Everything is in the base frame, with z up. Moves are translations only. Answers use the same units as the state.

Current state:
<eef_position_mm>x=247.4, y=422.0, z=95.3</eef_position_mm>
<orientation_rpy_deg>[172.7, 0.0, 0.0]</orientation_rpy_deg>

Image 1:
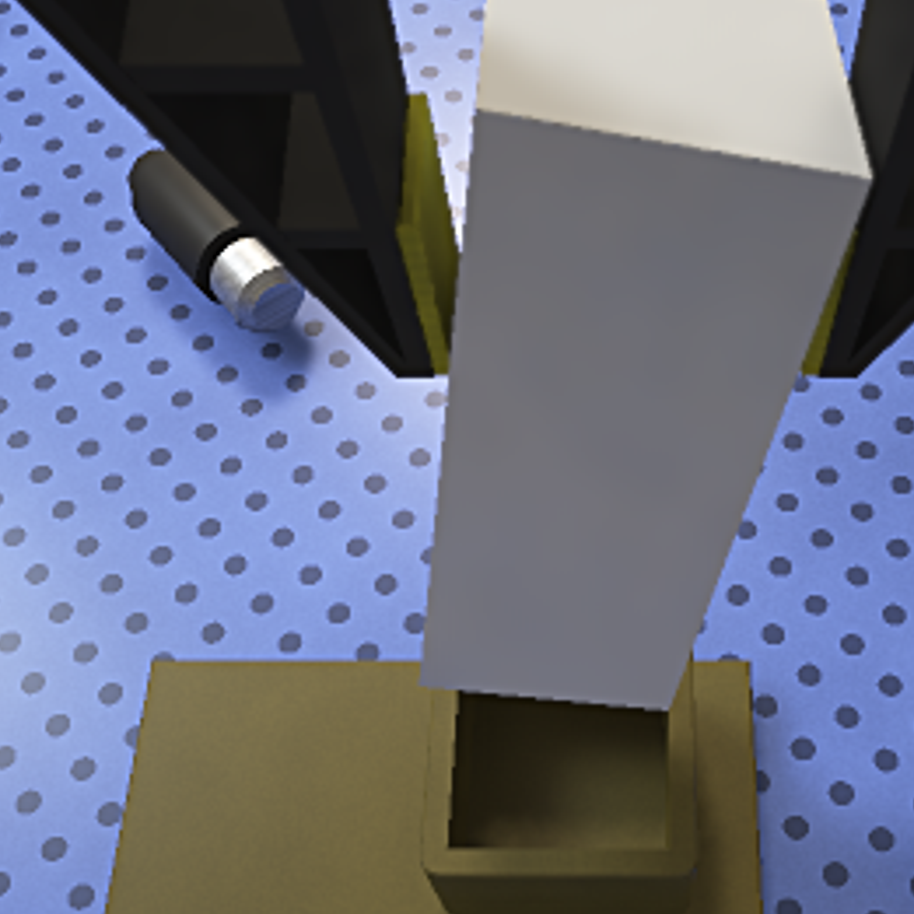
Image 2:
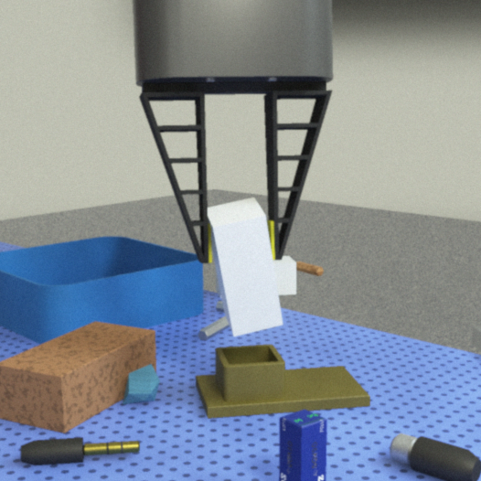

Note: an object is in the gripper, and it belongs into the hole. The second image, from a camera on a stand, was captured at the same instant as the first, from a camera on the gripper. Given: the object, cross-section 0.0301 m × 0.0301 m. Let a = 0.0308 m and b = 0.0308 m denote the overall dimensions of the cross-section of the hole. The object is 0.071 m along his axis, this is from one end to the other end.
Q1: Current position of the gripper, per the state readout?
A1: x=247.4, y=422.0, z=95.3
